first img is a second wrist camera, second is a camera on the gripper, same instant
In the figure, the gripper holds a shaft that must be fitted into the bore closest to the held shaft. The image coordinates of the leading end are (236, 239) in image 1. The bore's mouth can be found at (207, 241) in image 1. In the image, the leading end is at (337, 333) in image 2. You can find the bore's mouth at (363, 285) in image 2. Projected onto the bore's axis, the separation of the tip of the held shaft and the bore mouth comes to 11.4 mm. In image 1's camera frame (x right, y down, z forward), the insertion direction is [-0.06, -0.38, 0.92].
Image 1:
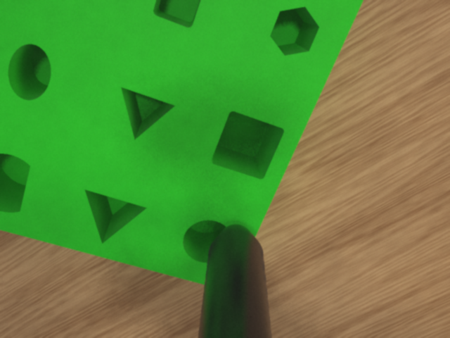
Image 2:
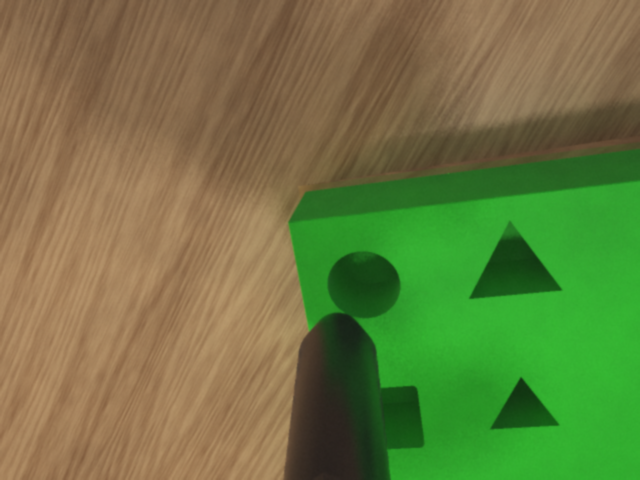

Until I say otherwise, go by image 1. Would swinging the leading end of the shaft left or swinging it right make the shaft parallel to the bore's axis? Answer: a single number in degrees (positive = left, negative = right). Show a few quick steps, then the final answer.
Leading end at (236, 239)
50 mm back along its center line: (235, 300)
If it were straight, that would be at (246, 305)
The difference has a component of 10.8 px left
At about 2.5 px/mm, that's 10.8 / 2.5 = 4.3 mm
Its back end leans asin(4.3 / 50) = 5° that way, so its leading end points right
=> +5

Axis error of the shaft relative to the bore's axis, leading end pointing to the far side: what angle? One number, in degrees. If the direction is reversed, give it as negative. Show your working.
If it were straight, the shaft would be seen about 32° from end-on
It's seen about 29° from end-on
Its back end leans 32 - 29 = 3° to the near side, so its leading end points to the far side
=> +3

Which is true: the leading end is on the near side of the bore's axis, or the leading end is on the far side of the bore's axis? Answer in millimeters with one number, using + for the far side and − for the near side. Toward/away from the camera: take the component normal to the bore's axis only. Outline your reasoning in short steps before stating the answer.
Image 1: leading end at (236, 239), bore at (207, 241)
Image 2: leading end at (337, 333), bore at (363, 285)
Let g be the gap along the axis, d the offset away from image 1's camera, and s the offset to the right in image 1
s ≈ 14.7 mm
In image 1 it looks -0.6 mm out along the axis: 0.53 g + 0.85 d - 0.05 s = -0.6
In image 2 it looks 18.4 mm out along the axis: 0.41 g - 0.68 d + 0.61 s = 18.4
Solving: g = 11.4 mm, d = -7.0 mm
=> -7.0

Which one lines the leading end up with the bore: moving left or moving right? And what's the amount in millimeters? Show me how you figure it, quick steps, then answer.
Leading end at (236, 239), bore at (207, 241)
Gap along the axis ≈ 11.4 mm
Pushed straight in, it lands at (234, 227)
Its miss has a component of 27.7 px right
Scale that way ≈ 1.88 px/mm
Offset = 27.7 / 1.88 = 14.7 mm
=> Left, 14.7 mm
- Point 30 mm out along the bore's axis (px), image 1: (209, 276)
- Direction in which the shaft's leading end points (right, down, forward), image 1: [0.03, -0.34, 0.94]
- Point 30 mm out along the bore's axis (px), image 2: (357, 324)
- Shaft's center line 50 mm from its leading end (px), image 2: (337, 420)
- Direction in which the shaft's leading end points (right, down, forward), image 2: [0.03, -0.34, 0.94]
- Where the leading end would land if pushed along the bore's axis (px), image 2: (340, 319)
